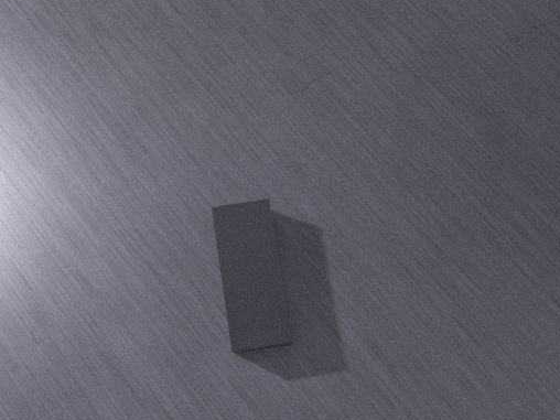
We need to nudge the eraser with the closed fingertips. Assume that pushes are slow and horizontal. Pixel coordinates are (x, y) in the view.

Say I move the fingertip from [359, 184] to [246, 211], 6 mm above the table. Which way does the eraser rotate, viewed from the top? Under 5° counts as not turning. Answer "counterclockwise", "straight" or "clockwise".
counterclockwise
